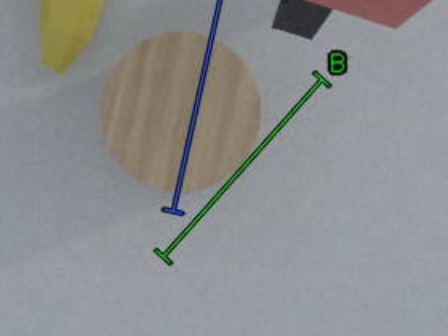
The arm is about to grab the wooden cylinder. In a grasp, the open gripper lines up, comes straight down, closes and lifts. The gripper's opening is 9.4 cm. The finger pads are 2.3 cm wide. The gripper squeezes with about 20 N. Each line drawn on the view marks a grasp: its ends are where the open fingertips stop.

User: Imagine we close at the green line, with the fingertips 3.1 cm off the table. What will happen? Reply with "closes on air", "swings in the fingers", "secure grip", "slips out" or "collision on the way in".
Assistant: slips out
